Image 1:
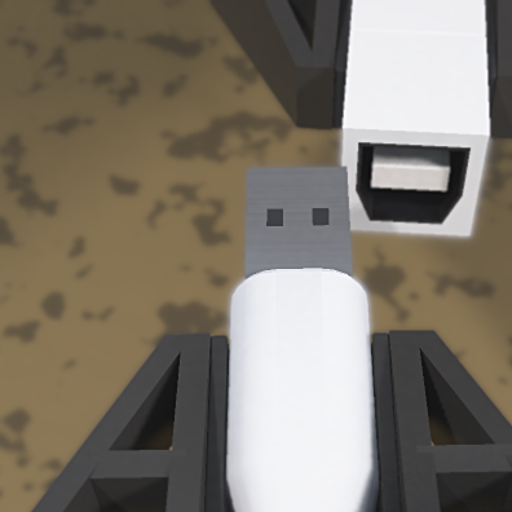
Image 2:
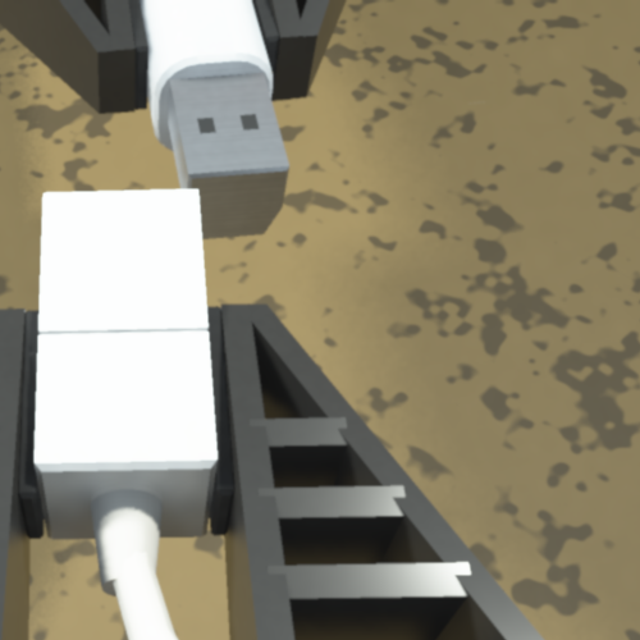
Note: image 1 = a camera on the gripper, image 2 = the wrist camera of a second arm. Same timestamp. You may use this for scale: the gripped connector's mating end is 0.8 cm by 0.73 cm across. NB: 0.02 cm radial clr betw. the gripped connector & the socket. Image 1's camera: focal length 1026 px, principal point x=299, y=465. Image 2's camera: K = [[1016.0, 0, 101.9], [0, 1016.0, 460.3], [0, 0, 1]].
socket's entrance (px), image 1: x=409, y=185
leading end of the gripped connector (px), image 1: x=297, y=198
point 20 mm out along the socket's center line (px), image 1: x=405, y=370
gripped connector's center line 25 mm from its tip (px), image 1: x=301, y=455
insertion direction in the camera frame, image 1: [0.08, -0.83, 0.55]
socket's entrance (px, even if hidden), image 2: x=121, y=240
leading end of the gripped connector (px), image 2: x=235, y=207
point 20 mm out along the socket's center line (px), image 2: x=118, y=72
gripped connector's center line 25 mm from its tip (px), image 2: x=192, y=19
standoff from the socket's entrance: 2.9 mm
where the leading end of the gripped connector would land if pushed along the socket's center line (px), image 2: x=237, y=234
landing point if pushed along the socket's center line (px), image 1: x=300, y=174
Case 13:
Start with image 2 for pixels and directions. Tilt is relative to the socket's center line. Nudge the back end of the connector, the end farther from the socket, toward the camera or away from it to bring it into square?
Toward the camera
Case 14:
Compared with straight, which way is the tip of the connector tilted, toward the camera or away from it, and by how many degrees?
Toward the camera, 2°
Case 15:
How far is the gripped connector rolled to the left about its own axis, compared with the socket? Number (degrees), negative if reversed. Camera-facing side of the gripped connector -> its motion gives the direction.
-1
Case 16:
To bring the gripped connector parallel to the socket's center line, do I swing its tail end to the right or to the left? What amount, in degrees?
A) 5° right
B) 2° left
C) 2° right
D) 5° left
A
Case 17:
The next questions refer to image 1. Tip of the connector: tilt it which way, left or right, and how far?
5° to the right
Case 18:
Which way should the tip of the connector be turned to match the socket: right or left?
Right
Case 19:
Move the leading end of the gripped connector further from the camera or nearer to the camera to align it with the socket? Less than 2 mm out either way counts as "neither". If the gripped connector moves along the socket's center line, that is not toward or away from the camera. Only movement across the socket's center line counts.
neither
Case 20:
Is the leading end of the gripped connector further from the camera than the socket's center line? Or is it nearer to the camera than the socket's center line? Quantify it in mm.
nearer, 0.4 mm
